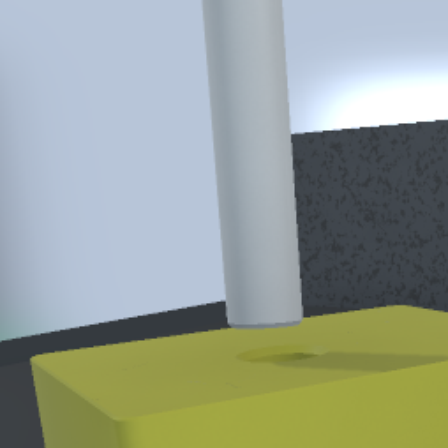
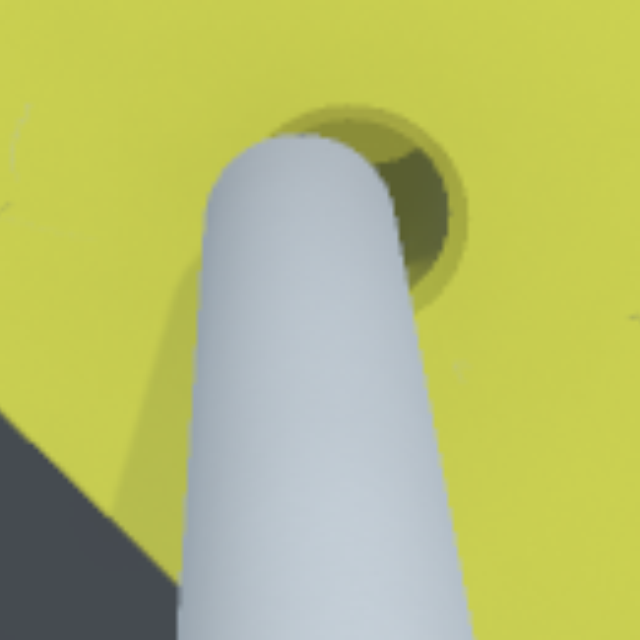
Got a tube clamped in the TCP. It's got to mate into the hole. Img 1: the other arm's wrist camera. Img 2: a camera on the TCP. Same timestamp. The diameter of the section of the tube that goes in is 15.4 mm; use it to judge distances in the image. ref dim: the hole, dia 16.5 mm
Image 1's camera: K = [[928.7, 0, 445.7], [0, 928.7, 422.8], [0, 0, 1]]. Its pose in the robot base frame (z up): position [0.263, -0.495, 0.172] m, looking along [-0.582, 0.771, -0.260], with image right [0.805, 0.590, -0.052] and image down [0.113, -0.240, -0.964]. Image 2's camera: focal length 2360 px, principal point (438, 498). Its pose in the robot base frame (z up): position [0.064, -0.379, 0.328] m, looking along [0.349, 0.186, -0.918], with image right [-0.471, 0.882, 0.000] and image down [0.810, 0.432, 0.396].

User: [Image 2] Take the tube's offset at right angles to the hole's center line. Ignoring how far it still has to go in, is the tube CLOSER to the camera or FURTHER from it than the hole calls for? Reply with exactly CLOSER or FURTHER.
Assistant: CLOSER

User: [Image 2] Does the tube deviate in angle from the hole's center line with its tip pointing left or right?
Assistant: left

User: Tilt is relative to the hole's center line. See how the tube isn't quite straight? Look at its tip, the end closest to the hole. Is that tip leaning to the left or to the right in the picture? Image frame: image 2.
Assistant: Left

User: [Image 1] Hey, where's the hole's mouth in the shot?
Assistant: (282, 353)

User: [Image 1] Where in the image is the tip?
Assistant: (265, 325)

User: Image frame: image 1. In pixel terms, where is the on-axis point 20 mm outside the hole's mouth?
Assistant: (273, 258)

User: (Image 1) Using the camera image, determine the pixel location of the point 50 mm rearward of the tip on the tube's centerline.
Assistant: (247, 72)

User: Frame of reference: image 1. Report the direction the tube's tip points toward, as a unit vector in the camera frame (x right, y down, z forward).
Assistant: [0.04, 0.98, 0.19]

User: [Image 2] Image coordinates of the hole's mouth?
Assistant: (351, 220)

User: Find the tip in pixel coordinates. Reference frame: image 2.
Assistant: (299, 223)

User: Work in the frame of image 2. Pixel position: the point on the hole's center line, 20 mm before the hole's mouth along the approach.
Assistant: (342, 296)

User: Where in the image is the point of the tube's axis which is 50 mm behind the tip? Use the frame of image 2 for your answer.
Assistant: (313, 462)

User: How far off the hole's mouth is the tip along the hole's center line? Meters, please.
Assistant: 0.0066 m

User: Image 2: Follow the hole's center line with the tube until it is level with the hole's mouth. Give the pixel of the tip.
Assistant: (303, 201)

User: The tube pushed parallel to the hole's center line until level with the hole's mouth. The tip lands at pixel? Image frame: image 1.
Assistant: (269, 356)

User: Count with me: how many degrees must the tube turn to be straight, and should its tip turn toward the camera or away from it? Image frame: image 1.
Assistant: 4 degrees, away from the camera.
